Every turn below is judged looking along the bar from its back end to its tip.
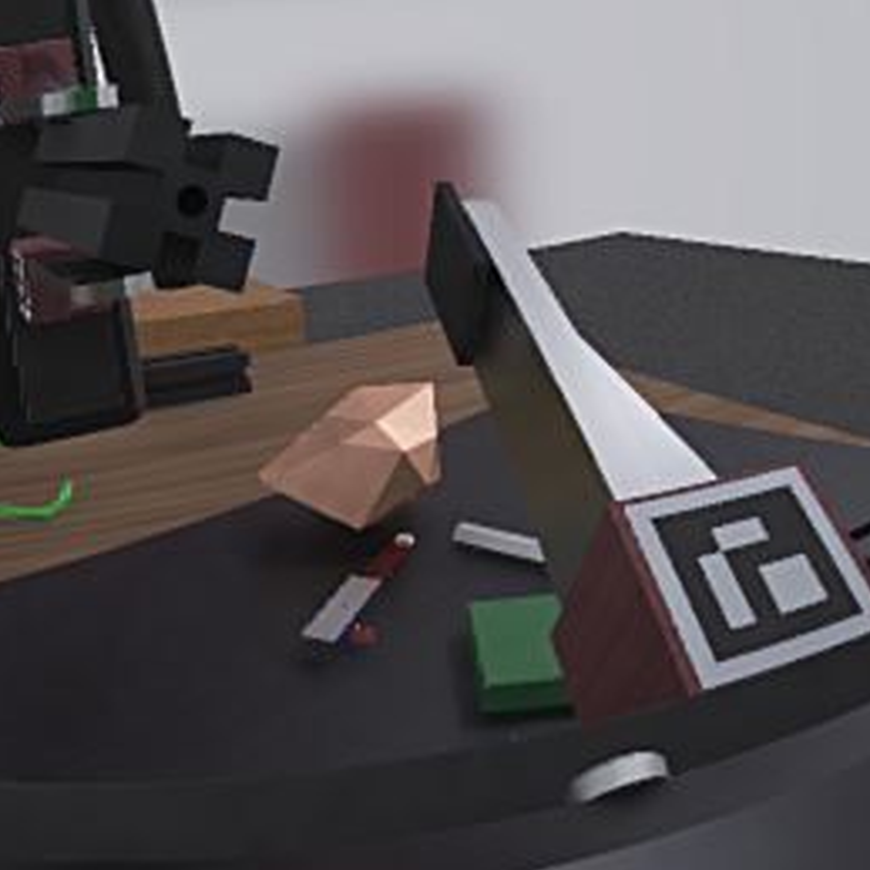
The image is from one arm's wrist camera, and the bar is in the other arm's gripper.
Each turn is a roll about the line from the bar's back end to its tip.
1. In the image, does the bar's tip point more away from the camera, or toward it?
Toward

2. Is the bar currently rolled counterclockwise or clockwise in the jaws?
Counterclockwise
